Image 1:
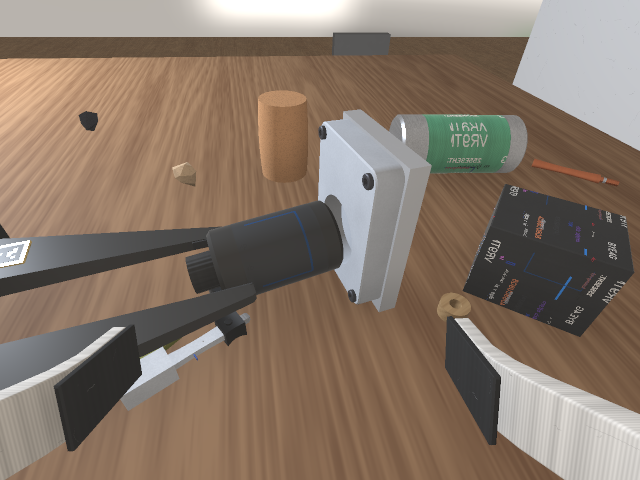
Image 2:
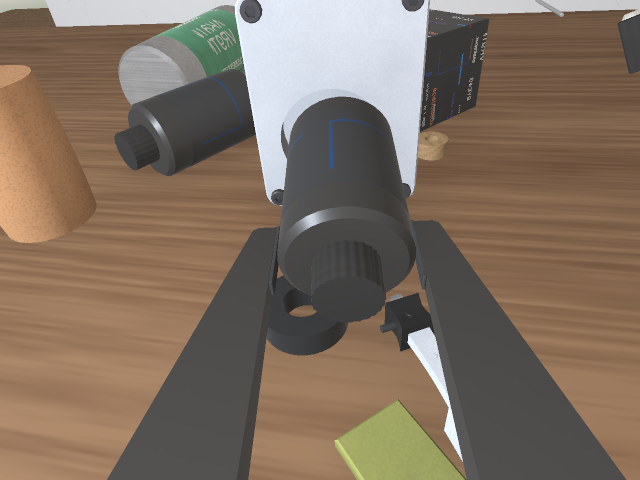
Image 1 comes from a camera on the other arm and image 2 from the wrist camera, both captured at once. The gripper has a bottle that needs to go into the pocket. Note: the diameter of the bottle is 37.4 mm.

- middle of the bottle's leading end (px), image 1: x=330, y=233
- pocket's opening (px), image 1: x=336, y=229
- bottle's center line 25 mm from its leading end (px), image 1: x=285, y=246
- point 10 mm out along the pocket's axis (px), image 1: x=319, y=233
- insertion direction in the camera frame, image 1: [0.93, -0.21, 0.30]
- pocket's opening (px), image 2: x=331, y=139
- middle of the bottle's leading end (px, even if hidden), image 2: x=340, y=142
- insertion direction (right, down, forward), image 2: [0.02, -0.63, 0.78]
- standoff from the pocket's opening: 0.5 cm
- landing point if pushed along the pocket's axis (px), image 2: x=340, y=136
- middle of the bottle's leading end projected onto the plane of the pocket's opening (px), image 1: x=338, y=231
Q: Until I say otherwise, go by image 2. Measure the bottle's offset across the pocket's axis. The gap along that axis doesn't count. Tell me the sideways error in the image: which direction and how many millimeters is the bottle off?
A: Right, 3 mm
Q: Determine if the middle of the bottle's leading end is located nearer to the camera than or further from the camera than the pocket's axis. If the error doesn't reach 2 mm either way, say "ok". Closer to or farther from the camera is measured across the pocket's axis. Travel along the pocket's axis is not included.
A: ok
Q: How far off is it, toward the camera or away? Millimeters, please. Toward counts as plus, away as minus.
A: +1 mm
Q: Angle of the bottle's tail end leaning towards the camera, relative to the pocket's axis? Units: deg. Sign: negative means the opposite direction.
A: -6
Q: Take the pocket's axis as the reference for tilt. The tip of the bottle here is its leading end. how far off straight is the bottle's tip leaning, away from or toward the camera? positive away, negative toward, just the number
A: -6°
